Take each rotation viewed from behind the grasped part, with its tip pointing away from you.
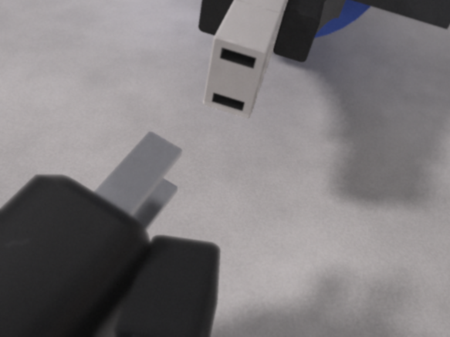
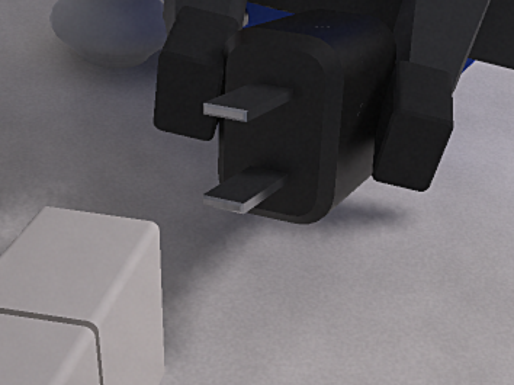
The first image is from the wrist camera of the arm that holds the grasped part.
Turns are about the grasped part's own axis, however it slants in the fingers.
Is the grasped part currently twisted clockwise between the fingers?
yes
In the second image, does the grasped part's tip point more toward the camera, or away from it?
toward
